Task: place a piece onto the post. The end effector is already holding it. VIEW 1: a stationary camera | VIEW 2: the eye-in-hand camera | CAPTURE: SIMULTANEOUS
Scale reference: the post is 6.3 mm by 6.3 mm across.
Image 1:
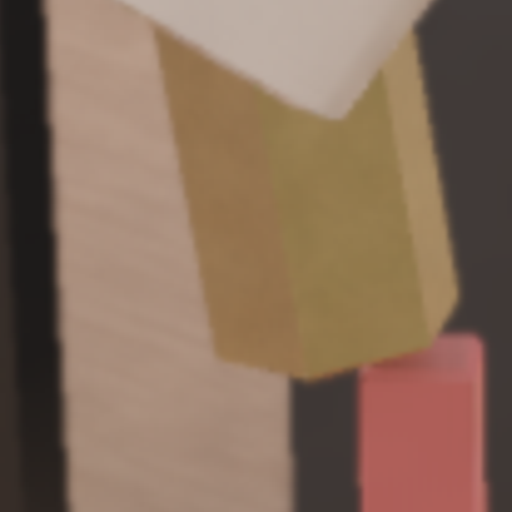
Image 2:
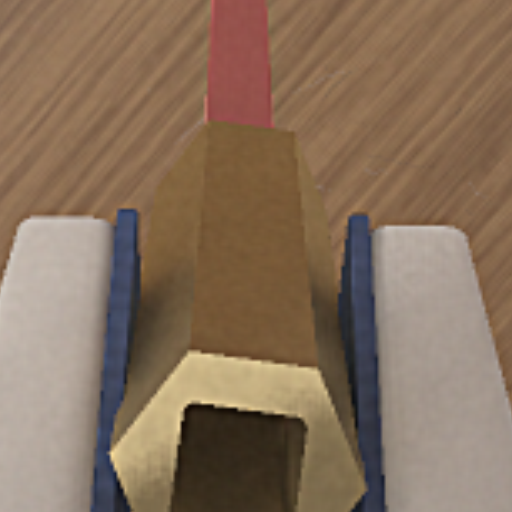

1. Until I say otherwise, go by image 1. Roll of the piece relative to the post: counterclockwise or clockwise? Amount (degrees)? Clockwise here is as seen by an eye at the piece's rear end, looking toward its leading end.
8° clockwise
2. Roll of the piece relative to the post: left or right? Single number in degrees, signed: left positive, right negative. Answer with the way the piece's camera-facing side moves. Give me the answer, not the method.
8
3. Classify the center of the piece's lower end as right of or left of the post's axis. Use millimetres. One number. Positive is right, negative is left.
-4.5
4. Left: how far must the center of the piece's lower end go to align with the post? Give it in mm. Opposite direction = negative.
-4.5
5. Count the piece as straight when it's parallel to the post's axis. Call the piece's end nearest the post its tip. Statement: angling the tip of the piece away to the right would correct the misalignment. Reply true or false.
false
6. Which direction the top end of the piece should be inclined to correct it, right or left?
It should be inclined to the right.
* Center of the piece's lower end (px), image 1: [338, 332]
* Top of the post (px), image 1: [421, 351]
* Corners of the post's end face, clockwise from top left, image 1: [376, 333], [472, 334], [466, 370], [368, 369]
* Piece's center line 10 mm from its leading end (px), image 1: [309, 166]
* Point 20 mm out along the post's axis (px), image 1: [415, 13]
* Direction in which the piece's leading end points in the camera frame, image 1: [0.07, 0.91, 0.41]
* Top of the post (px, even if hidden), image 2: [240, 243]
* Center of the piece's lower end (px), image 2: [241, 198]
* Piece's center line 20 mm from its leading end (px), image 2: [240, 303]
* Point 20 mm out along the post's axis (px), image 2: [241, 395]
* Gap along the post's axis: 1.0 mm
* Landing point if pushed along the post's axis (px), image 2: [241, 191]
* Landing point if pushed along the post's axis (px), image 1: [339, 349]
